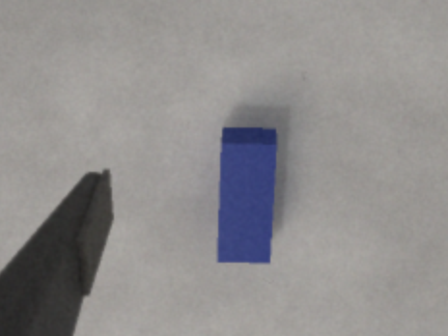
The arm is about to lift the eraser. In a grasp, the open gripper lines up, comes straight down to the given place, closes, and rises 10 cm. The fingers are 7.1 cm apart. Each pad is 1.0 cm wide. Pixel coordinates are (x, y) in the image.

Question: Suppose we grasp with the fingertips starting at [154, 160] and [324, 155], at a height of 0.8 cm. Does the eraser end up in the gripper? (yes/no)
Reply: yes
